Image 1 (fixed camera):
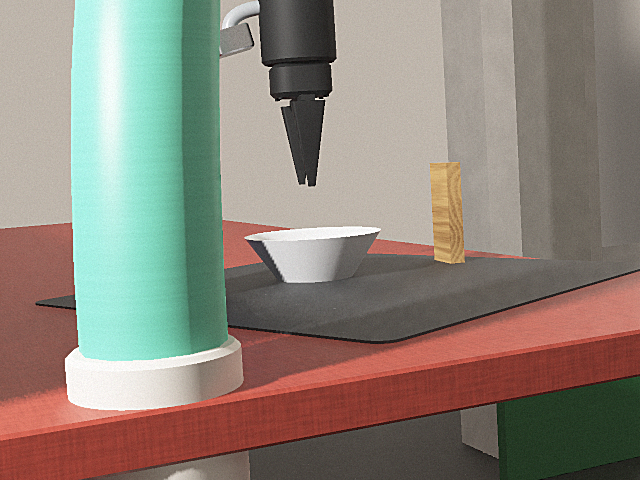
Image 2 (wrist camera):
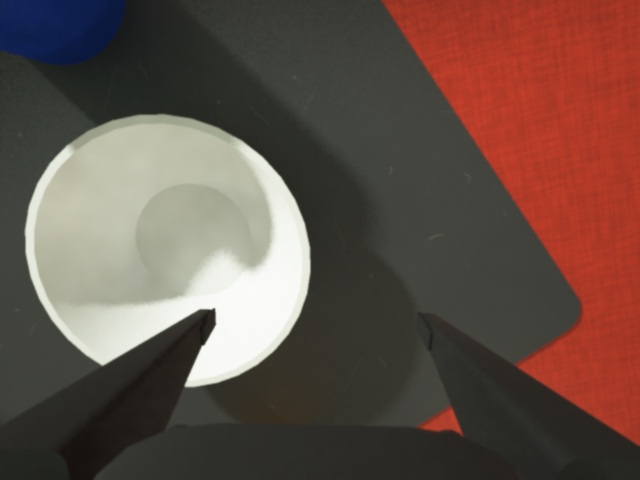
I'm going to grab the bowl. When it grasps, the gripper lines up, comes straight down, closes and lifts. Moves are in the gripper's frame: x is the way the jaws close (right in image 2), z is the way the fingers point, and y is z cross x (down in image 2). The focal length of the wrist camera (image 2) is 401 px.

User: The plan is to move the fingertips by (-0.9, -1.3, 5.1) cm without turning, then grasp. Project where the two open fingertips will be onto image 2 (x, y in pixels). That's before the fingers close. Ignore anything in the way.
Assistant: (223, 242) and (373, 246)

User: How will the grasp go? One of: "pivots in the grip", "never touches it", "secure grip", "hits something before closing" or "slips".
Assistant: pivots in the grip

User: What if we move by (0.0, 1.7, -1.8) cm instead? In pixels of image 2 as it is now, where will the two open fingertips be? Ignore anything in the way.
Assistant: (203, 391) and (426, 395)

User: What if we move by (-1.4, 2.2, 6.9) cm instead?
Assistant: (225, 297) and (356, 299)
